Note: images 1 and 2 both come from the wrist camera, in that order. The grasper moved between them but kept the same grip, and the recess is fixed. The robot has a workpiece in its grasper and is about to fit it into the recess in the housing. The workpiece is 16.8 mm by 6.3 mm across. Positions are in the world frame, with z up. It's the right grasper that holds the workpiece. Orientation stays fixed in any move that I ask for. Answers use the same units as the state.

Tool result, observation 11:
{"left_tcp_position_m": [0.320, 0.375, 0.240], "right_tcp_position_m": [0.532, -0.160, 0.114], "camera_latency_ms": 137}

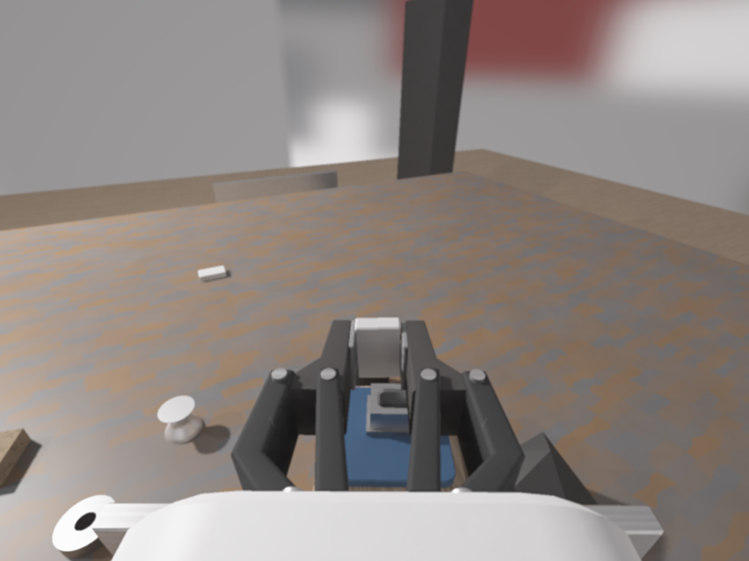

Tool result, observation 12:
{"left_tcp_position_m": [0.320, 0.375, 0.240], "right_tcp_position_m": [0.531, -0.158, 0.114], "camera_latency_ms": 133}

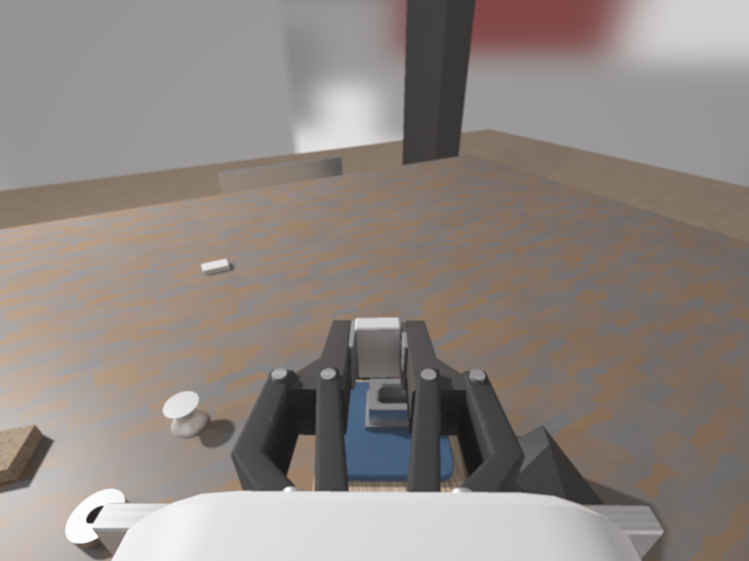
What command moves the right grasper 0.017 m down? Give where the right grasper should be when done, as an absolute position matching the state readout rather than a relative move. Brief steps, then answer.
Now at [0.531, -0.158, 0.114]
Move by [0.000, 0.000, -0.017]
x: 0.531 + 0.000 = 0.531
y: -0.158 + 0.000 = -0.158
z: 0.114 - 0.017 = 0.097
So: [0.531, -0.158, 0.097]
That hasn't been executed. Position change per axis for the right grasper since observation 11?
[-0.001, 0.002, 0.000]
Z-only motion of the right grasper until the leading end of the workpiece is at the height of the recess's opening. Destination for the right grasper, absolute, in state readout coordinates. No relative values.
[0.531, -0.158, 0.072]
